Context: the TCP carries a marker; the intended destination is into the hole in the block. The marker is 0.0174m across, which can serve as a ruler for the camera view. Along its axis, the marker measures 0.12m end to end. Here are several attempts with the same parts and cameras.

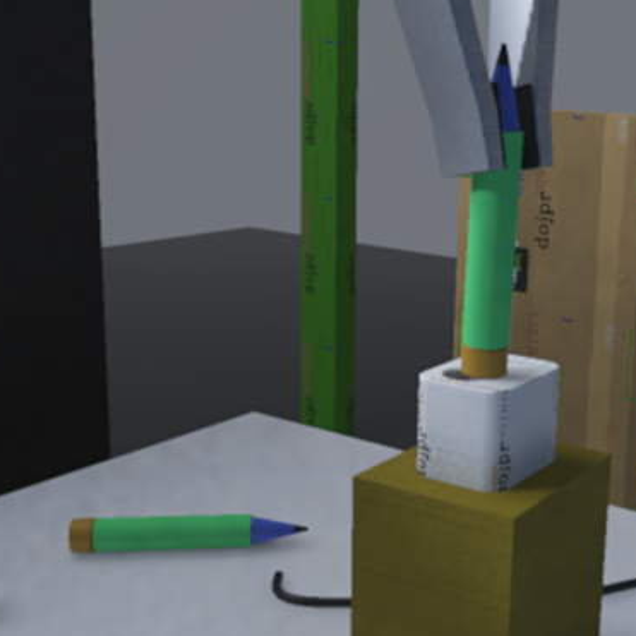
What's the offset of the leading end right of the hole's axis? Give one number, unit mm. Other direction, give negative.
+6.1

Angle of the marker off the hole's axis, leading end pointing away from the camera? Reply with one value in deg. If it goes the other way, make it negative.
+2
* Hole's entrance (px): (467, 374)

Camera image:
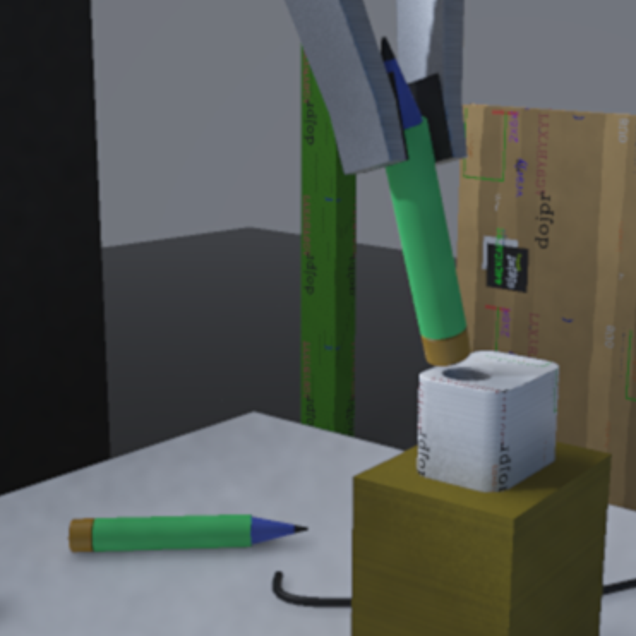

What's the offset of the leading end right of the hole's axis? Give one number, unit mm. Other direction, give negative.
-6.9

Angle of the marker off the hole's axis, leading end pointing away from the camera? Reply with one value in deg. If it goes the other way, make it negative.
+12
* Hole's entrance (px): (467, 374)

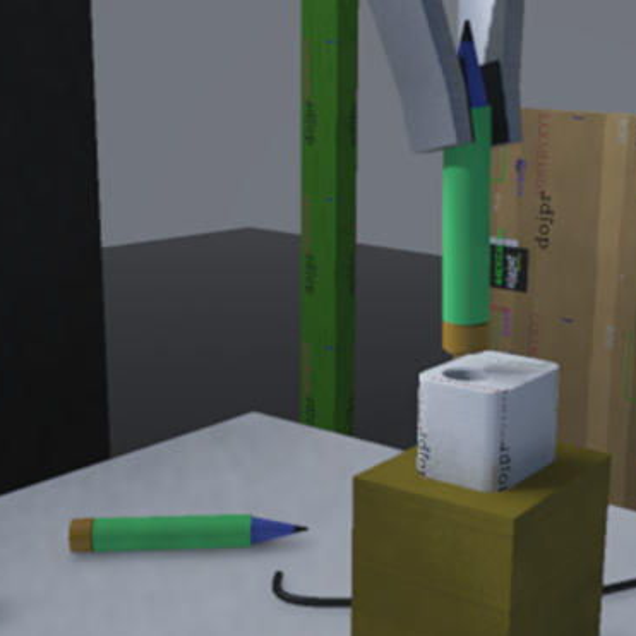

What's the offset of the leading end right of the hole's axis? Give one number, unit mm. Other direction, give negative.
-0.9

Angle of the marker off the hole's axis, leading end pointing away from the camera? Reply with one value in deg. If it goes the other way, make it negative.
+2
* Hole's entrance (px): (467, 374)

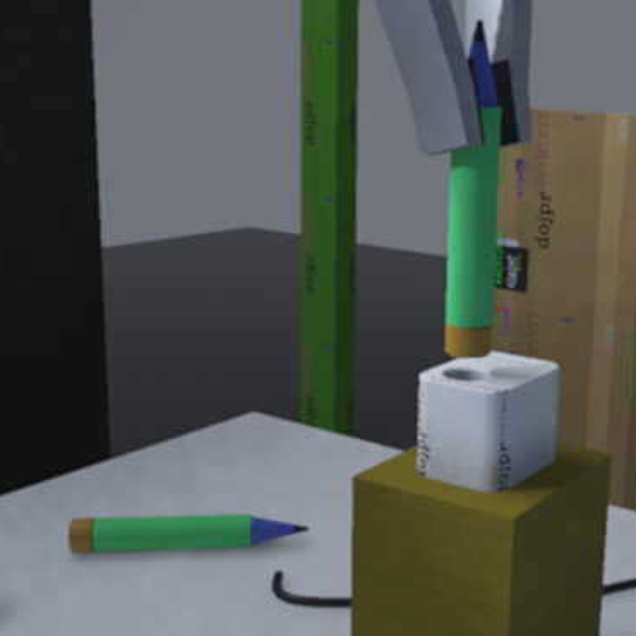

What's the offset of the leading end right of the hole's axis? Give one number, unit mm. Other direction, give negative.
0.0

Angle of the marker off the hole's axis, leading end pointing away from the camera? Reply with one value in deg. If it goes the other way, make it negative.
0
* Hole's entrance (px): (467, 374)

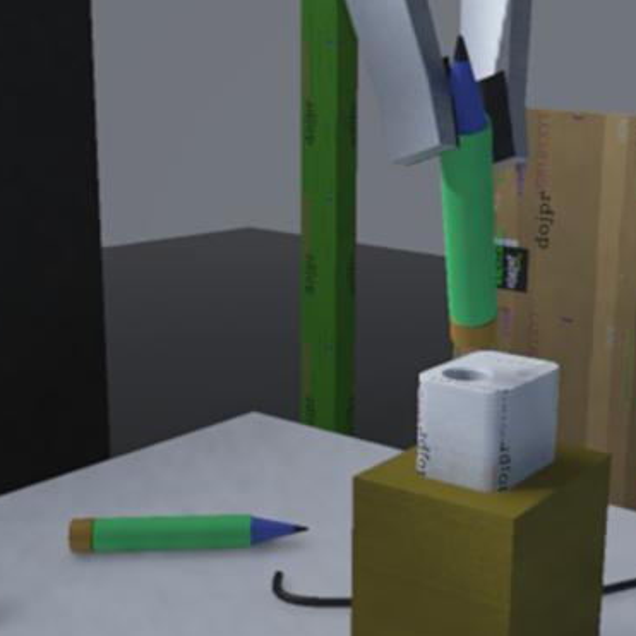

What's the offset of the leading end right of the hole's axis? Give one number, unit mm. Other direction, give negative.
+2.1

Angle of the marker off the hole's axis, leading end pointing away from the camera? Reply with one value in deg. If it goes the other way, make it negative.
+27
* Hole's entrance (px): (467, 374)

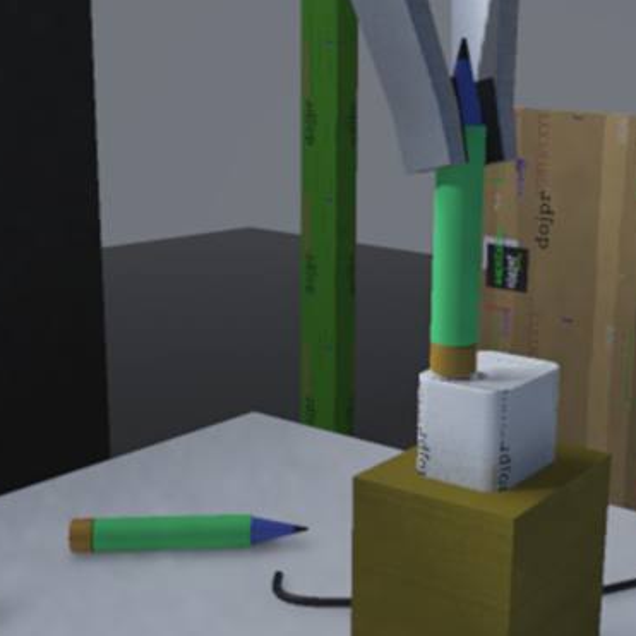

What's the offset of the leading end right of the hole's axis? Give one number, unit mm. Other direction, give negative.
-5.3

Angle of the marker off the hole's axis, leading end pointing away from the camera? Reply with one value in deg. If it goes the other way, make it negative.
0
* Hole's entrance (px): (467, 374)
